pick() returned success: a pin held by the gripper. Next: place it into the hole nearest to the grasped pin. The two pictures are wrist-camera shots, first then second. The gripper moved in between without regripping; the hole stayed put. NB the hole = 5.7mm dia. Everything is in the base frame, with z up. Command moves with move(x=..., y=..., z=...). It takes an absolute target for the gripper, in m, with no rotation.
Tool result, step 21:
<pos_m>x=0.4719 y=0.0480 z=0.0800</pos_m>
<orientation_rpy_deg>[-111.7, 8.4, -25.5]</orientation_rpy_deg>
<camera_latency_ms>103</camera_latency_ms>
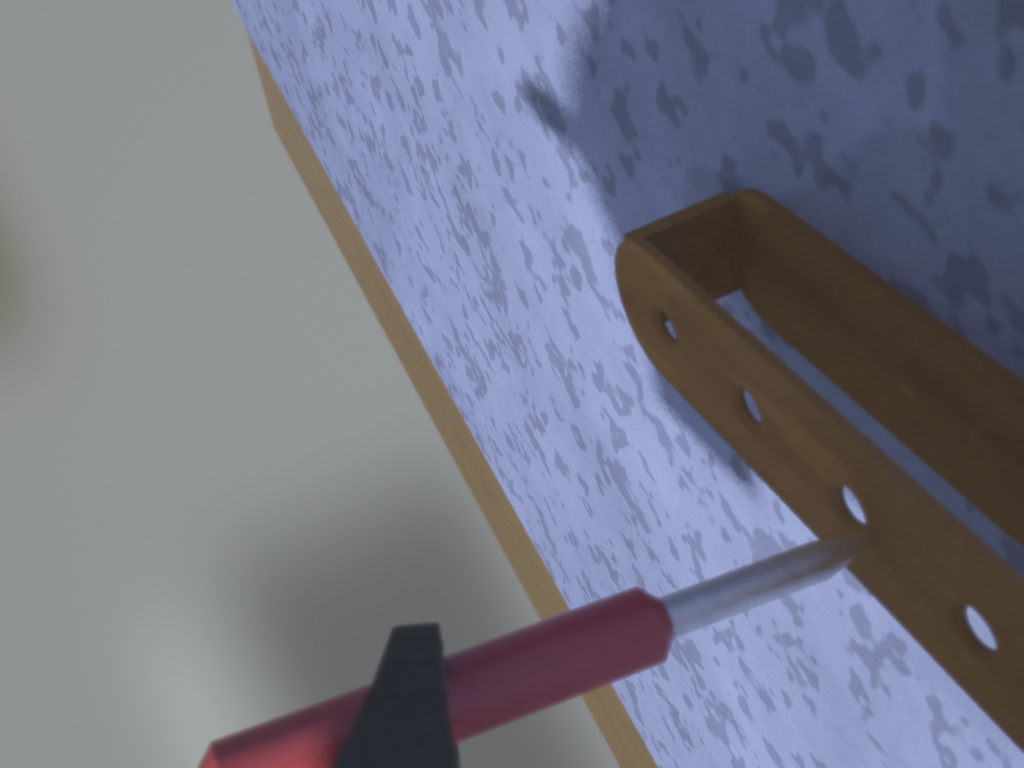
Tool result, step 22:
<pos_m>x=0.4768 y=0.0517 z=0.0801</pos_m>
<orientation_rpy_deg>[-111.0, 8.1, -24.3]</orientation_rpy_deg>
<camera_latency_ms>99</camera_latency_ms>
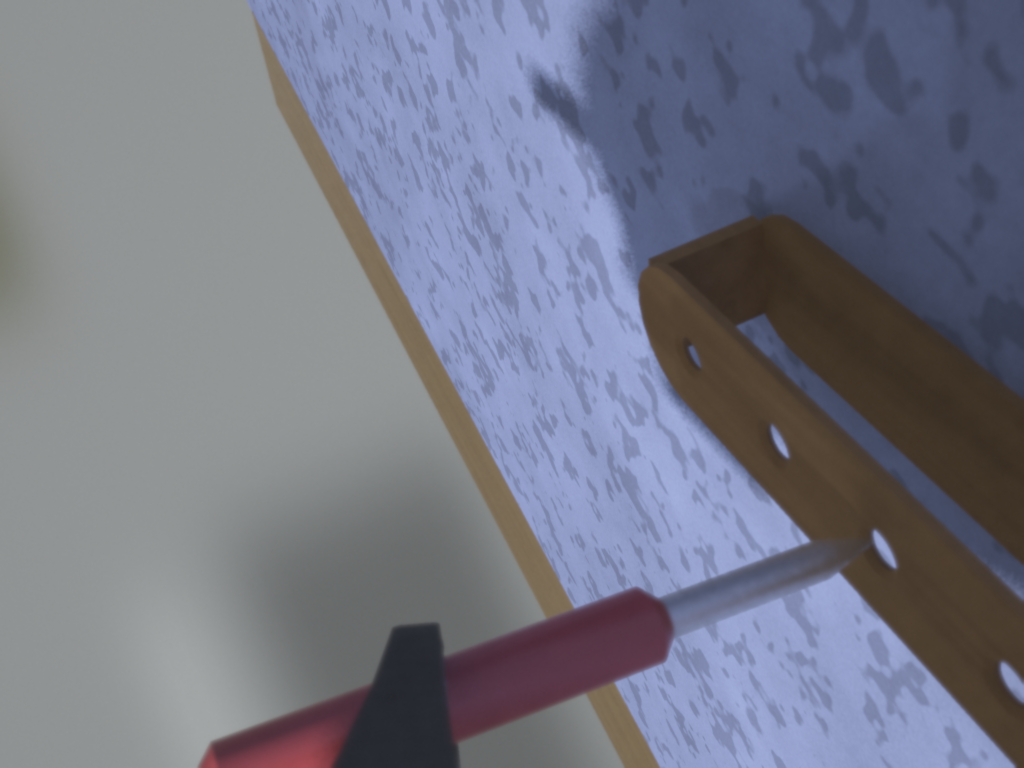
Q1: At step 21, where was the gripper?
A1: x=0.4719 y=0.0480 z=0.0800
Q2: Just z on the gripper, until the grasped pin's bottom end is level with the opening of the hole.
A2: move(x=0.4768, y=0.0517, z=0.0799)
